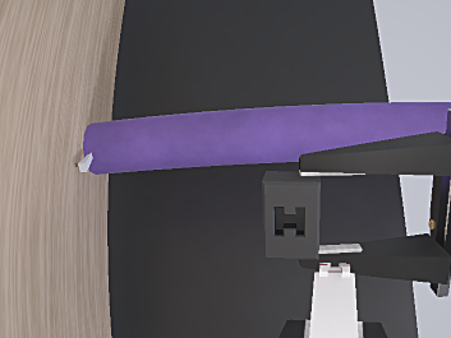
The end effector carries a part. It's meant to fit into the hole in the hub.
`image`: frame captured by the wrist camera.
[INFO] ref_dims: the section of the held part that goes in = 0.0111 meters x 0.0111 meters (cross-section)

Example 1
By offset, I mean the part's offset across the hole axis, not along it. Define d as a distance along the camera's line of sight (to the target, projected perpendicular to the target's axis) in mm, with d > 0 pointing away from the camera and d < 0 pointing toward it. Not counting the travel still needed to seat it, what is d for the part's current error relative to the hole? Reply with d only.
17.3

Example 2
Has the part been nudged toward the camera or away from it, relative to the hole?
Away from it

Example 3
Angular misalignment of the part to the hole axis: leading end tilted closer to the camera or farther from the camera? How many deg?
Closer, 5 degrees

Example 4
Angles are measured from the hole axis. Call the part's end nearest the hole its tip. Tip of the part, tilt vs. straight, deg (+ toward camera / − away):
5°

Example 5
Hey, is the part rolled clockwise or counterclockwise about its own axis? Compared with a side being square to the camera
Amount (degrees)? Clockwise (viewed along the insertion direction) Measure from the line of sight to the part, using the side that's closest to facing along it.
Clockwise, 1 degree

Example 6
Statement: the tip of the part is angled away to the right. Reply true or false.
true

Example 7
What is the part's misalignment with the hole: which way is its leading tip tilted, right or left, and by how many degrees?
Right, 3 degrees

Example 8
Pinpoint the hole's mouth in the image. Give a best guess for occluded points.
[289, 222]

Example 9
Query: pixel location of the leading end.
[334, 271]

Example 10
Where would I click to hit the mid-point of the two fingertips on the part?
[333, 326]

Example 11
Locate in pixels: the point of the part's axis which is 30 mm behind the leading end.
[333, 318]

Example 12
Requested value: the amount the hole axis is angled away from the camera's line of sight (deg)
21 degrees

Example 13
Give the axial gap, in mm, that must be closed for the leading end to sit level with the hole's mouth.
7.1 mm

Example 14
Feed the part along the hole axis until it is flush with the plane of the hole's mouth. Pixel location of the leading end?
[333, 263]
